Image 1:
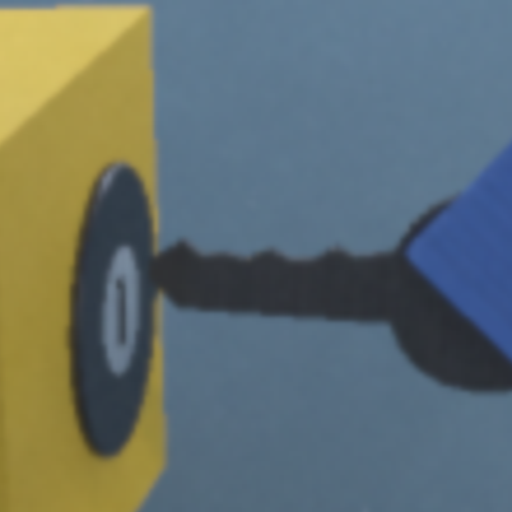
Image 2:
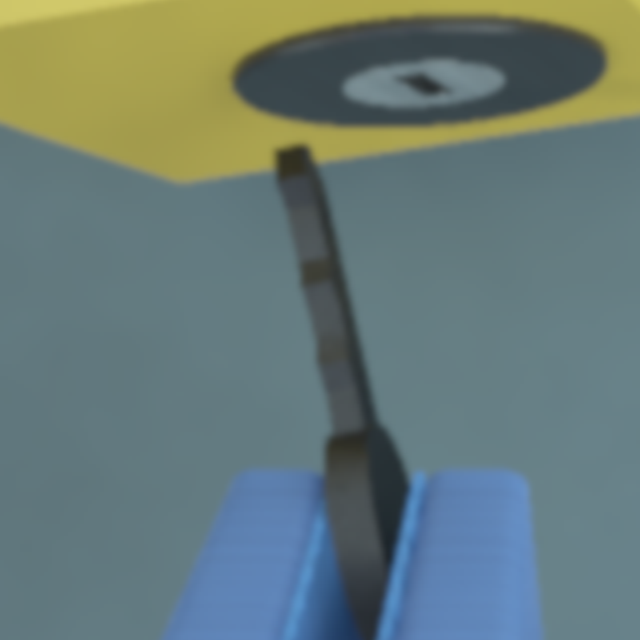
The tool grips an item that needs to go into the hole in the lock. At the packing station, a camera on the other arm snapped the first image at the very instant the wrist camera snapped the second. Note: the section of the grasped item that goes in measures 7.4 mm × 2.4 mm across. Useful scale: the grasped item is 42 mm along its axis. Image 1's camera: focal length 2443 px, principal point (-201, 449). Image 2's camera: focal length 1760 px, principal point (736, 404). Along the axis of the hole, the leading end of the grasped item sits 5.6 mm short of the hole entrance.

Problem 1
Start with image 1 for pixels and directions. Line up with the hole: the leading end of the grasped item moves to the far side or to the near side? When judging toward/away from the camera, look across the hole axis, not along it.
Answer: Far side
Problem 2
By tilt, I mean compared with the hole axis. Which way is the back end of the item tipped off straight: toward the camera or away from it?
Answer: The back end is tipped away from the camera.
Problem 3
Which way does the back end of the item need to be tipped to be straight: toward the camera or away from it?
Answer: The back end needs to be tipped toward the camera.
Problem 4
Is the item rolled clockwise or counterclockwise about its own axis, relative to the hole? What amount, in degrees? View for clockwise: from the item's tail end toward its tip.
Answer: Clockwise, 11°
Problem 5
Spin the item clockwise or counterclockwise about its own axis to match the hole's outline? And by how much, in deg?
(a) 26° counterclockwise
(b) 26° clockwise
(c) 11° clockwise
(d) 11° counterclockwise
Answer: d
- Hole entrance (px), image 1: (121, 311)
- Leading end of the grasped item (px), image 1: (151, 268)
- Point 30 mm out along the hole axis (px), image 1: (413, 323)
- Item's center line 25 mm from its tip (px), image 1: (408, 286)
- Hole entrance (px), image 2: (424, 84)
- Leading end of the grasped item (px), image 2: (292, 148)
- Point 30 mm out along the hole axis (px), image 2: (457, 440)
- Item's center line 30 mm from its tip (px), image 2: (375, 512)
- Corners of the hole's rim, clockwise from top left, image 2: (391, 76), (423, 71), (456, 92), (425, 97)
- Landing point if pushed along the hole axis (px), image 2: (286, 79)
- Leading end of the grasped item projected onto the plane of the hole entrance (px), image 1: (96, 266)
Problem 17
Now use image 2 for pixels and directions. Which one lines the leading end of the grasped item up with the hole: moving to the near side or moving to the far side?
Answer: Far side
